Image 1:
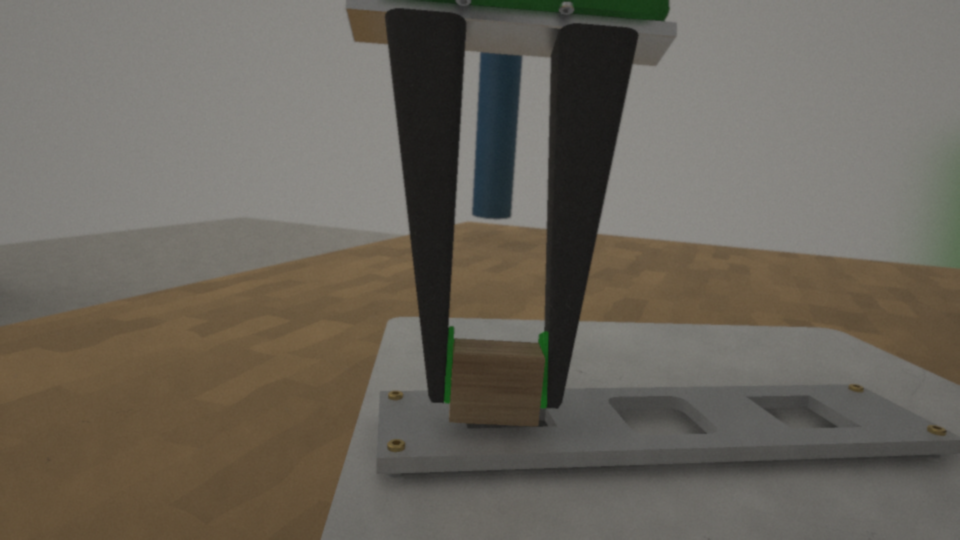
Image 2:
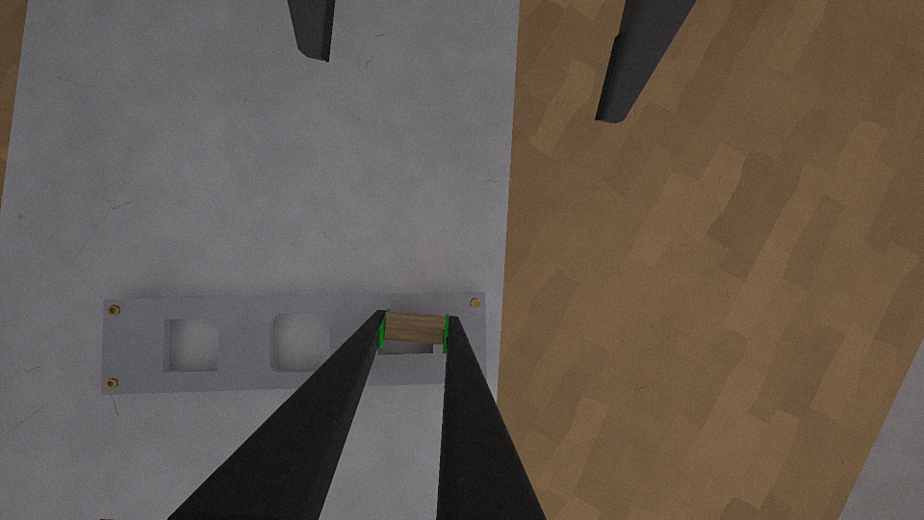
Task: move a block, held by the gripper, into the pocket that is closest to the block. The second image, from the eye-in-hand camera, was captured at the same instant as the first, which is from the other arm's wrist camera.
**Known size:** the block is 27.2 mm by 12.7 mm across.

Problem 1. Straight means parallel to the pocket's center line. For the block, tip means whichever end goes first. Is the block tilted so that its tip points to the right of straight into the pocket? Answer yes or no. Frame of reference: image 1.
no
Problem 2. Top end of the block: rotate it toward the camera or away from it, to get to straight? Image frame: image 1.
Away
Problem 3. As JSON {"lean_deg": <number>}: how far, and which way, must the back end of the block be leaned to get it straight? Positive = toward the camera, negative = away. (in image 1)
{"lean_deg": -2}
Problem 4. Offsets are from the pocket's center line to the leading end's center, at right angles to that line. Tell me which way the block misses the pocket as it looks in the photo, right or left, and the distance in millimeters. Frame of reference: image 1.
Left, 5.2 millimeters
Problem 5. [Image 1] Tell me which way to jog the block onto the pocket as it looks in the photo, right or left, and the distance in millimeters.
Right, 5.2 millimeters
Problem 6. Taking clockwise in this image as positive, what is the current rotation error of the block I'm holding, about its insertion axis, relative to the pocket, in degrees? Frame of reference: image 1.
+6°
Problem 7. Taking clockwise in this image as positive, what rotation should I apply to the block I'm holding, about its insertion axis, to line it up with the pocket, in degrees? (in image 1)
-6°
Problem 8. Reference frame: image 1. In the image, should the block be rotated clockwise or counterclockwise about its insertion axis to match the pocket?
counterclockwise
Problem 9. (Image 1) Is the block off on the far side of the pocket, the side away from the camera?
No
